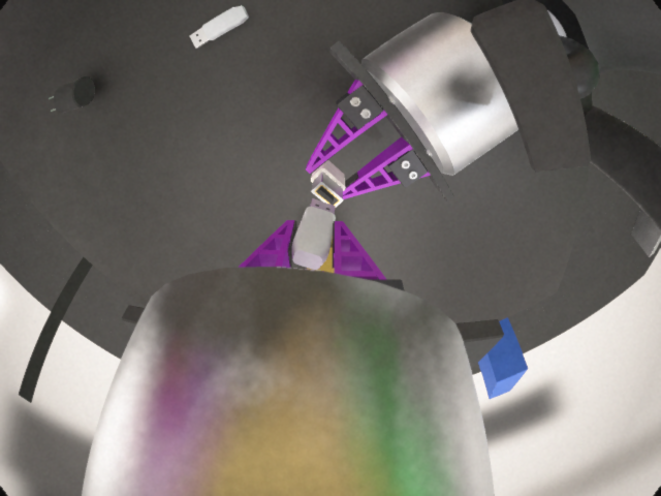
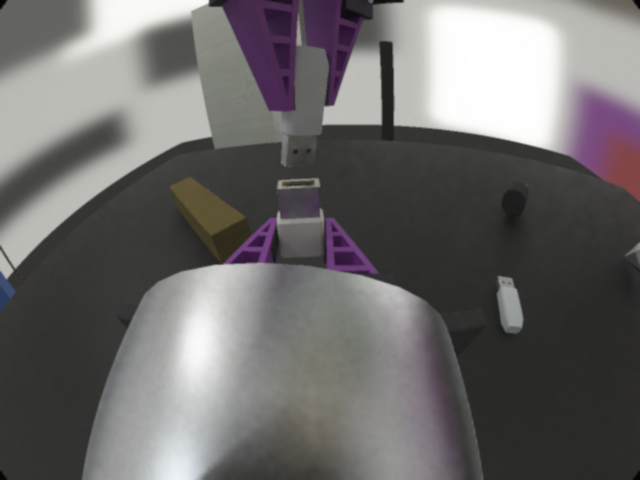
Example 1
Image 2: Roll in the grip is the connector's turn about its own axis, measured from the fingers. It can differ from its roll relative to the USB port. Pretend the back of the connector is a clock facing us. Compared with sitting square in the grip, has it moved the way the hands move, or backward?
It has moved the way the hands move, 17°.
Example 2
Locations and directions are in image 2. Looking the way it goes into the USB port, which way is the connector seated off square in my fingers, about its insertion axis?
Clockwise
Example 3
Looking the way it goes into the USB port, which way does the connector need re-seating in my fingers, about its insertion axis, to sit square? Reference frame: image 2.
Counterclockwise
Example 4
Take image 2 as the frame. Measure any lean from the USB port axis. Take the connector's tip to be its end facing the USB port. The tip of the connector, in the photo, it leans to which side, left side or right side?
left
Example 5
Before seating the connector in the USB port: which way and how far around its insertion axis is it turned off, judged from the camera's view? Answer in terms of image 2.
counterclockwise 27°
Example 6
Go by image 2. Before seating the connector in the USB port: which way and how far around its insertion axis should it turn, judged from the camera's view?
clockwise 27°
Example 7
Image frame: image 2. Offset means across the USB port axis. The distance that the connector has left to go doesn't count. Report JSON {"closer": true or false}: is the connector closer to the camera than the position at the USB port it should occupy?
{"closer": false}
